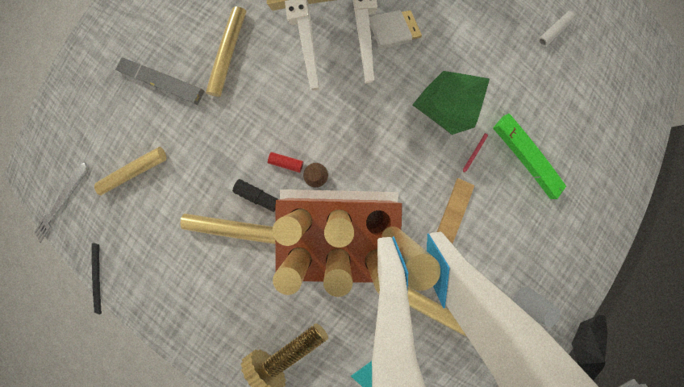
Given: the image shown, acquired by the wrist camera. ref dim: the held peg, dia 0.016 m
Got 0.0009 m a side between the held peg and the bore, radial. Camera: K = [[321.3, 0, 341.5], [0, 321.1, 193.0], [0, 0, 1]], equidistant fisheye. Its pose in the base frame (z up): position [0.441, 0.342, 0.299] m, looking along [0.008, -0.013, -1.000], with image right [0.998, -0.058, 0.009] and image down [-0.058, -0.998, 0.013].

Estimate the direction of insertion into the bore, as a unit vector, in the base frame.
[0.00, 0.00, -1.00]
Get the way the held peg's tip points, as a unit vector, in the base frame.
[0.04, 0.00, -1.00]
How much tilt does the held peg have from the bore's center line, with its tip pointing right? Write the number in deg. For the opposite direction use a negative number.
2
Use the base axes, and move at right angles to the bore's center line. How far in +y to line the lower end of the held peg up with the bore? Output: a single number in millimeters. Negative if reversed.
11.0
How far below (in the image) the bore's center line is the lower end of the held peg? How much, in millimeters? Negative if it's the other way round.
10.5
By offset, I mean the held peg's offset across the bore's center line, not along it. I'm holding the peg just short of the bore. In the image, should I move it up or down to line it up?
up
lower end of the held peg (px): (392, 237)
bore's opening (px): (378, 222)
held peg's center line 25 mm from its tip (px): (397, 243)
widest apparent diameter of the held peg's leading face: 23 px
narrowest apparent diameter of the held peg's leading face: 22 px
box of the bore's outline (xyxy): [366, 210, 390, 235]
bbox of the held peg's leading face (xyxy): [381, 226, 403, 248]
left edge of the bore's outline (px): (366, 222)
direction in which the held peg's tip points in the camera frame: [0.03, -0.02, 1.00]
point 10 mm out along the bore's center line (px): (380, 224)
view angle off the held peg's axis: 12°
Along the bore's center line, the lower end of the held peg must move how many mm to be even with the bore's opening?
Can't tell exactly from nearly end-on: probably 0 to 15 mm. A look from the side would help.
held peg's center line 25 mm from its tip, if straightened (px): (399, 243)
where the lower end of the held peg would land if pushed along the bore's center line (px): (391, 237)
